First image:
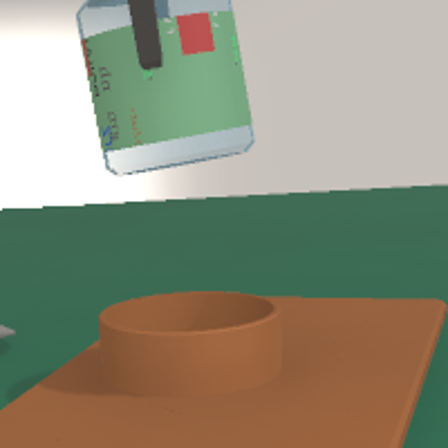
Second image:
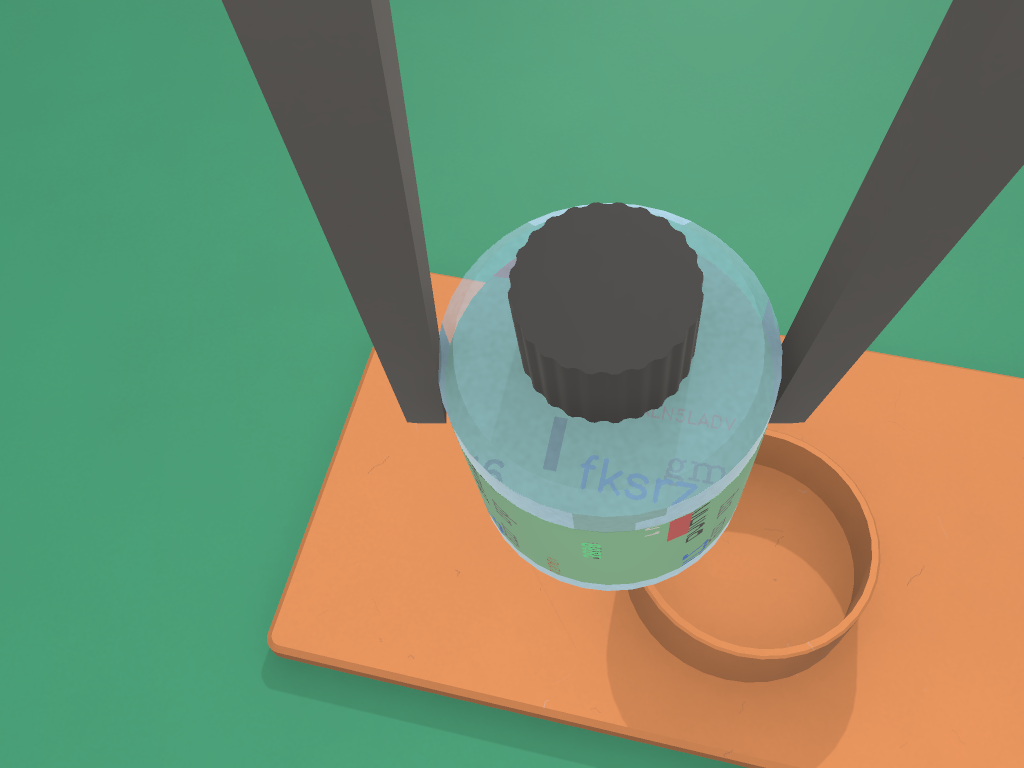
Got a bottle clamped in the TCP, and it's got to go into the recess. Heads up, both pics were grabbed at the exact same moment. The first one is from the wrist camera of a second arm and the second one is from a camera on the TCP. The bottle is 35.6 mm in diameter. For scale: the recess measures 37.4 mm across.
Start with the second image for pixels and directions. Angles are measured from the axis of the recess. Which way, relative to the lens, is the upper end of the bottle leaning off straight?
Toward the lens
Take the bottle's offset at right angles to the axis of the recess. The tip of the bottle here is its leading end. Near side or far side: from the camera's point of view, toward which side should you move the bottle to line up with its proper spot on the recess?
Far side
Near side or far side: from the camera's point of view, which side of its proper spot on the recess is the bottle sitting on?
Near side
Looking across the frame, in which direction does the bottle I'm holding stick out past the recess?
To the left.
